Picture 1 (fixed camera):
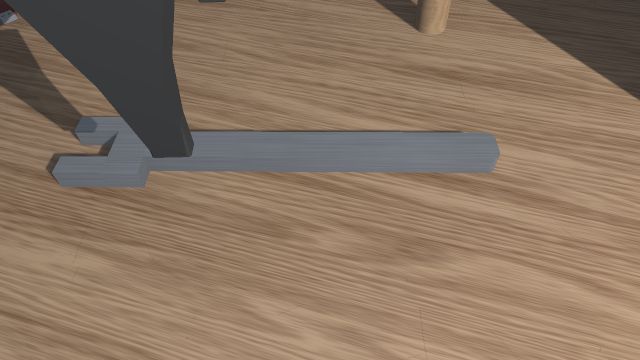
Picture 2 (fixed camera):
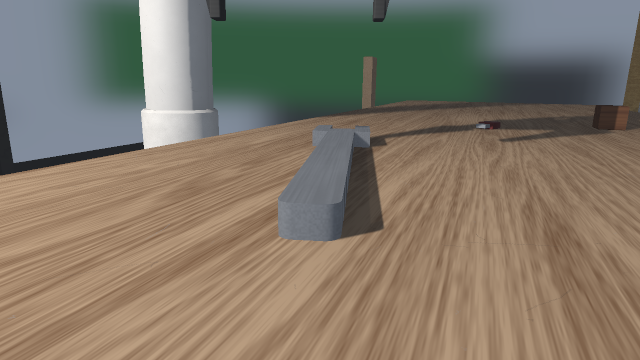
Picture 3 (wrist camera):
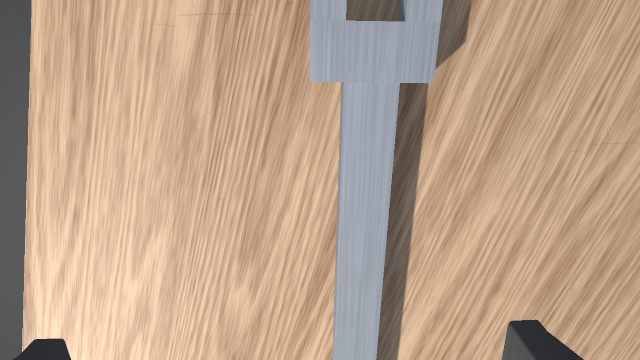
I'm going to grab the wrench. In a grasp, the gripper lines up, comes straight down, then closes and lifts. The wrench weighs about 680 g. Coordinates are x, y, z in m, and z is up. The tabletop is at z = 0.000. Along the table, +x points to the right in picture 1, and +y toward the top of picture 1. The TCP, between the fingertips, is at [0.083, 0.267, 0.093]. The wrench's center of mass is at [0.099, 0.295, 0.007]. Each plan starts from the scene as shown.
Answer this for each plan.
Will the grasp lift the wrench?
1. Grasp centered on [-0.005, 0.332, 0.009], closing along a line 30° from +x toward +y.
No
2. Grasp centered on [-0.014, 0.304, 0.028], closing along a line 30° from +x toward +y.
No
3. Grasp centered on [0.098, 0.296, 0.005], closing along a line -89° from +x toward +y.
Yes
